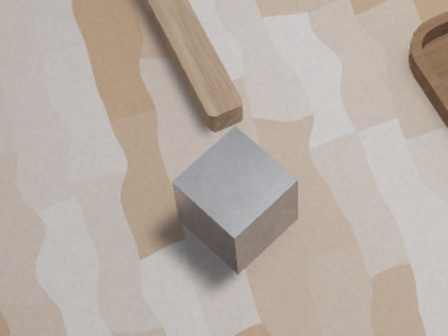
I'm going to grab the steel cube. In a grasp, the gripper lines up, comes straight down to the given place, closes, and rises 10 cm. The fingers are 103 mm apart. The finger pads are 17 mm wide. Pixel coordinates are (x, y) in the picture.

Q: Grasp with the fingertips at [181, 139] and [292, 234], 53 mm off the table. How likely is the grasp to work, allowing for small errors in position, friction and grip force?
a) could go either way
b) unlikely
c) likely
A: a
